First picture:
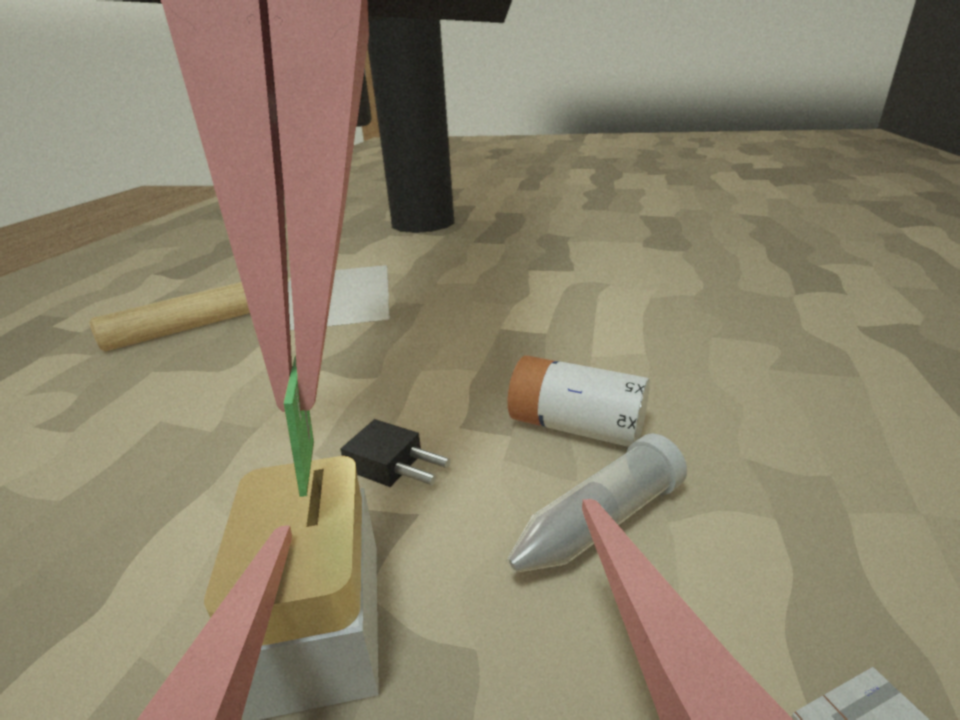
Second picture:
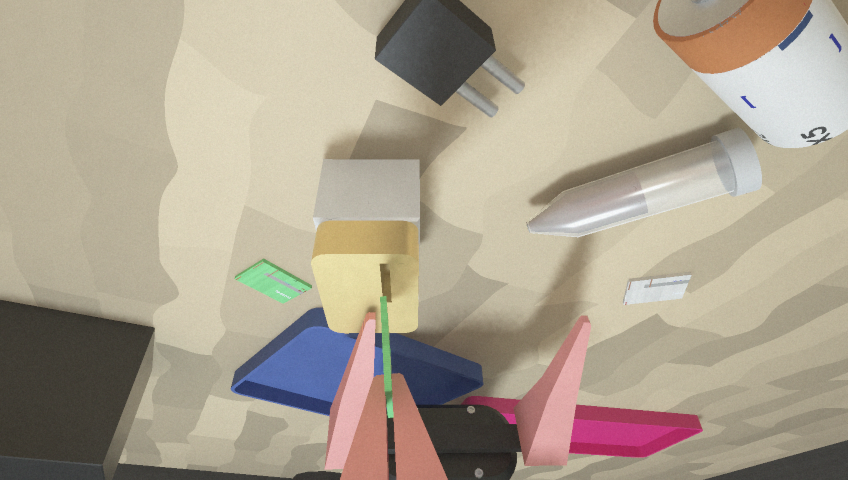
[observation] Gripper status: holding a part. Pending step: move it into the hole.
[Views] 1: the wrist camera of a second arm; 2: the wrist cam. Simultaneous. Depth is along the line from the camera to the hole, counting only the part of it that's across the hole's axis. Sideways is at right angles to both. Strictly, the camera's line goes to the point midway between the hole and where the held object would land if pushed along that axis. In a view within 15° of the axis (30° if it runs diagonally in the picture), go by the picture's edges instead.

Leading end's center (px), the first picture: (307, 468)
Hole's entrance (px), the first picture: (315, 495)
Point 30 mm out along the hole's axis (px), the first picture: (294, 417)
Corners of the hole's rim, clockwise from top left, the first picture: (313, 470), (324, 468), (317, 525), (306, 527)
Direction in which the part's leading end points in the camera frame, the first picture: [-0.04, 0.86, 0.50]
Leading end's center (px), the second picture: (384, 313)
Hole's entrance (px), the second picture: (386, 283)
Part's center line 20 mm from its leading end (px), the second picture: (387, 368)
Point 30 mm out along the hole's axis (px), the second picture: (382, 361)
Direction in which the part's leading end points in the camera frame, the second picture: [-0.10, -0.79, 0.61]
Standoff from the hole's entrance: 11.9 mm
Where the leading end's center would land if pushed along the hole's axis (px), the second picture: (386, 285)
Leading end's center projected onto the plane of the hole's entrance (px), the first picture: (315, 498)

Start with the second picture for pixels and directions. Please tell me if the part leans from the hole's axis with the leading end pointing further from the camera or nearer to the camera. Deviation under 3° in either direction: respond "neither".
neither

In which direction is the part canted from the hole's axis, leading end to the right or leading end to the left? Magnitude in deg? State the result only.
5.0° left

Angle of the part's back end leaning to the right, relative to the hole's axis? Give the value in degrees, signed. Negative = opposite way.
5.0

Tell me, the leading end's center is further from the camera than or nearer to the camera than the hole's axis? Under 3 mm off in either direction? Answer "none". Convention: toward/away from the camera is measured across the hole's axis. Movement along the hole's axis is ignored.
none

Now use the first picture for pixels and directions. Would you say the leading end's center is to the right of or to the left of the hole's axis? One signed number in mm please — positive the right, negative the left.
-0.3

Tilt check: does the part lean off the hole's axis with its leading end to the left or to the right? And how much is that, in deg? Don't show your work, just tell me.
4.4° left
